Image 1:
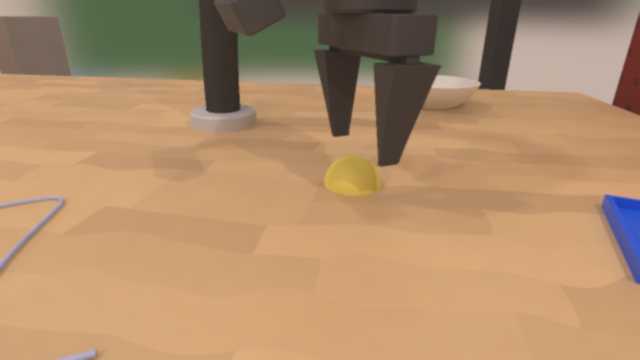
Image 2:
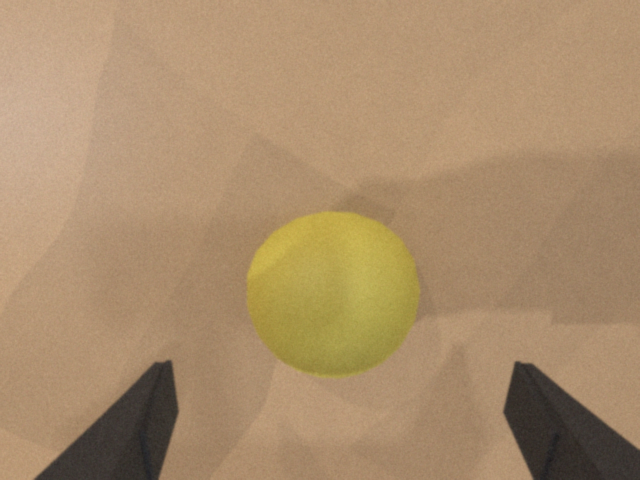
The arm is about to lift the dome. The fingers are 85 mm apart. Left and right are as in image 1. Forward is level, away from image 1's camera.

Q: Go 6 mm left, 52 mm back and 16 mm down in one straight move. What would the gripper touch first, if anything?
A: The dome
